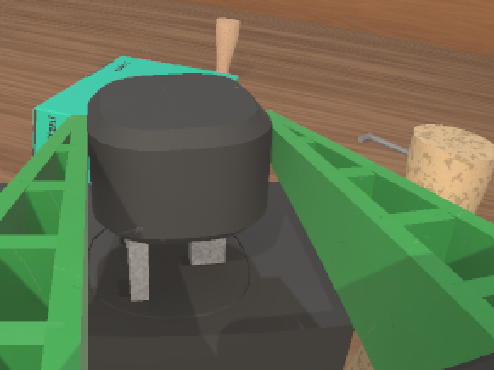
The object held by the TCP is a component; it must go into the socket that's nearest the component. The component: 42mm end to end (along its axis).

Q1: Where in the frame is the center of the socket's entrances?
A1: (167, 260)
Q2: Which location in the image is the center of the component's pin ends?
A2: (175, 263)
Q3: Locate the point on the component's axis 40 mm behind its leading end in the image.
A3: (175, 105)
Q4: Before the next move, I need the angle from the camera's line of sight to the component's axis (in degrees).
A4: 55°
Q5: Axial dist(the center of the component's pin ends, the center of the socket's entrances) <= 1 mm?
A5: Yes
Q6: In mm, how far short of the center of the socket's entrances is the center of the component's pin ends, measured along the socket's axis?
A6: 1 mm
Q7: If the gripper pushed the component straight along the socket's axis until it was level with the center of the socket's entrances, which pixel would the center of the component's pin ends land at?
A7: (175, 265)
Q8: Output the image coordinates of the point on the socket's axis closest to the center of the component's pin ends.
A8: (167, 258)
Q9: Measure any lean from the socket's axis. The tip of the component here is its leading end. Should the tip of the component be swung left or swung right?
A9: It should be swung left.
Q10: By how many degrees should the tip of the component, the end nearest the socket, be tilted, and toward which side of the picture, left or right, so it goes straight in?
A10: 2° to the left
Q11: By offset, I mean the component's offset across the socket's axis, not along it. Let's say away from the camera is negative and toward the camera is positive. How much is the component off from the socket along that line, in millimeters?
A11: +2 mm
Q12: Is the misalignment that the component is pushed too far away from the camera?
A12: No
